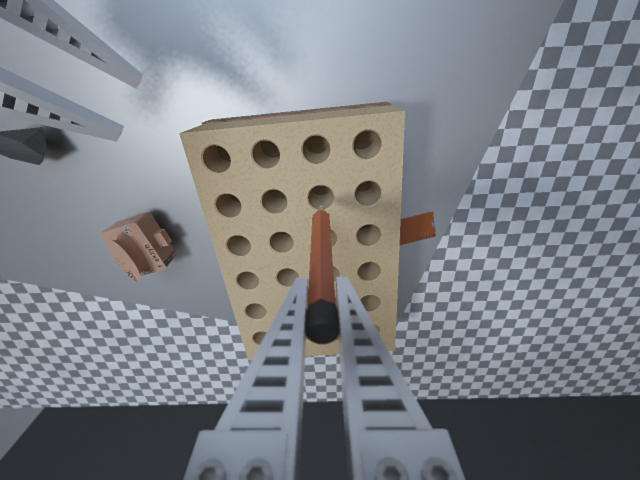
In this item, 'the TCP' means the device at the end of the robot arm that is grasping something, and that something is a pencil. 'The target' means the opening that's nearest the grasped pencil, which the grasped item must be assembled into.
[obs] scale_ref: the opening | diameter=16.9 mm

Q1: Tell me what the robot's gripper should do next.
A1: It's lined up and straight, so push it straight in.
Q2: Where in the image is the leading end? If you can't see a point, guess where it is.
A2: (321, 206)
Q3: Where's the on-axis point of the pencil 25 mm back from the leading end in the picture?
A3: (321, 223)
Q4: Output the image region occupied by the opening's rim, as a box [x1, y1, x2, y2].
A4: [308, 185, 333, 210]
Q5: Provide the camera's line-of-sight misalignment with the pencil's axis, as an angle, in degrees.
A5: 22
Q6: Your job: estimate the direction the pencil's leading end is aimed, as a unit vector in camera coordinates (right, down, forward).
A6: [0.00, -0.48, 0.88]
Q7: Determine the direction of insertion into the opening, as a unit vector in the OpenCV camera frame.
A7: [0.00, -0.48, 0.88]
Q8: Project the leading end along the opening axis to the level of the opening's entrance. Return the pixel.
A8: (321, 198)
